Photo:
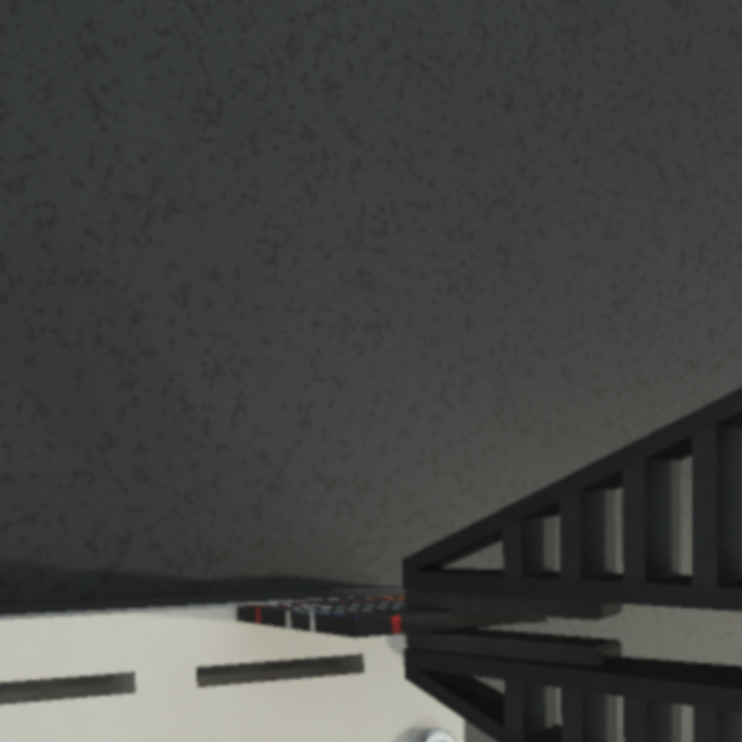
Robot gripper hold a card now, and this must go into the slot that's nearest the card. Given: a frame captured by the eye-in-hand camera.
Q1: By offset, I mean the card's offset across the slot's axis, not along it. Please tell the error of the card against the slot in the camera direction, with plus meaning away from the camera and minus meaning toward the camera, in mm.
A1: +4.0 mm

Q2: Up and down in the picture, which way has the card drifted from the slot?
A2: Up

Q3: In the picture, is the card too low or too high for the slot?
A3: It's too high in the picture.
